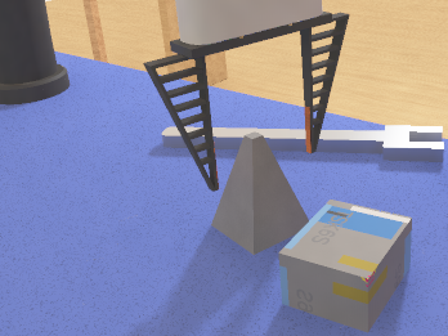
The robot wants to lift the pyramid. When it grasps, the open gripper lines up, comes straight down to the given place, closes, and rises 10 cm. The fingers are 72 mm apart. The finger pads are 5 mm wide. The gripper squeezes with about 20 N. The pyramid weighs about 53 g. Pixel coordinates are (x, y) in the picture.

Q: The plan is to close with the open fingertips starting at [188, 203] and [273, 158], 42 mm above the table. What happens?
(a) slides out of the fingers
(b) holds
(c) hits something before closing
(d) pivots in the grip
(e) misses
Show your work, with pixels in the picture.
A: Way in: clear.
The fingers overlap it by 23 mm from their tips.
Width at the pads: 22 mm
Once gripped, the pads press on it about 20° from head-on.
Weight: about 53 g
Center of mass: [258, 200], 1 mm horizontally from the middle of where it's gripped
The pads can hold that.
Answer: b
